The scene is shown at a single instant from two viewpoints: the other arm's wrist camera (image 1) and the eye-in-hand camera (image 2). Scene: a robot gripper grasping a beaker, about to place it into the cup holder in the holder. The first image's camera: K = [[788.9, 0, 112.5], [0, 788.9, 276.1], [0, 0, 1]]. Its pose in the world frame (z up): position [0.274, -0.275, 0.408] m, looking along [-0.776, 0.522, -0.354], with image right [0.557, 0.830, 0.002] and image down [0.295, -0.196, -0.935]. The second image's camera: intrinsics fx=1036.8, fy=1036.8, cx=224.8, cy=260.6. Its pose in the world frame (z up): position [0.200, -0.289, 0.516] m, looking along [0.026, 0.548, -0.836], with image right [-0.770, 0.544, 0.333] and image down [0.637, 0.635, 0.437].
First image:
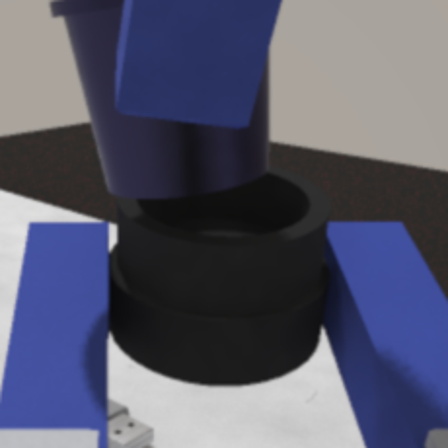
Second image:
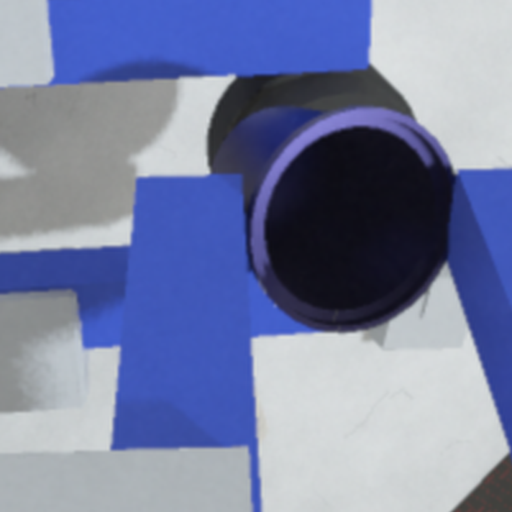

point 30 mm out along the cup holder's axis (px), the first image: (237, 1)
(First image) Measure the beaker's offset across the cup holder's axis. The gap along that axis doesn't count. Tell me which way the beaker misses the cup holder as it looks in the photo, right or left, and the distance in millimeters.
Left, 5.4 millimeters
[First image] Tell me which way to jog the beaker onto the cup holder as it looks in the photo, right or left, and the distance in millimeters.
Right, 5.4 millimeters
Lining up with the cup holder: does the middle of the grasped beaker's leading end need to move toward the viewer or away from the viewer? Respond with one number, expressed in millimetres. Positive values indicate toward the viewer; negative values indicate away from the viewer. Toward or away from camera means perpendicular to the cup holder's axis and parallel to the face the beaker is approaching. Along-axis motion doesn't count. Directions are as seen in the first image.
-12.7
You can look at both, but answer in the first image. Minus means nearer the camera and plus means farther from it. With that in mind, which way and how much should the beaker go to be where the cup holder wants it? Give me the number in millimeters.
+12.7 mm
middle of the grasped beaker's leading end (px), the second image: (280, 180)
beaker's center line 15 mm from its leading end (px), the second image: (322, 204)
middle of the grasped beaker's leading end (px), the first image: (187, 176)
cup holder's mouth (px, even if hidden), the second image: (339, 192)
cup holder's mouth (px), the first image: (222, 197)
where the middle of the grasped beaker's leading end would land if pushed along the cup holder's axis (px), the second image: (267, 159)
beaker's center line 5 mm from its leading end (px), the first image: (182, 141)
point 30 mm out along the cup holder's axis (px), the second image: (399, 278)
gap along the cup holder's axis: 8.5 mm
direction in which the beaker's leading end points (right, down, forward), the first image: [0.15, 0.93, 0.32]
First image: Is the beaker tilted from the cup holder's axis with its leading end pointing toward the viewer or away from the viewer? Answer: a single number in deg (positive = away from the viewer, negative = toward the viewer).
-9
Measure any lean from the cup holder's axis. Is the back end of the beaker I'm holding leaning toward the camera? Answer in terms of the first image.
No.
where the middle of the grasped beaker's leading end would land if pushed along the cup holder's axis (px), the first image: (184, 230)
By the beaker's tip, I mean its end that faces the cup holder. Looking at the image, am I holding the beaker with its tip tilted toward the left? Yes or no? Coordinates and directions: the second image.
Yes
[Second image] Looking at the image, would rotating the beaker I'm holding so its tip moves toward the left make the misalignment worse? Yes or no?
Yes
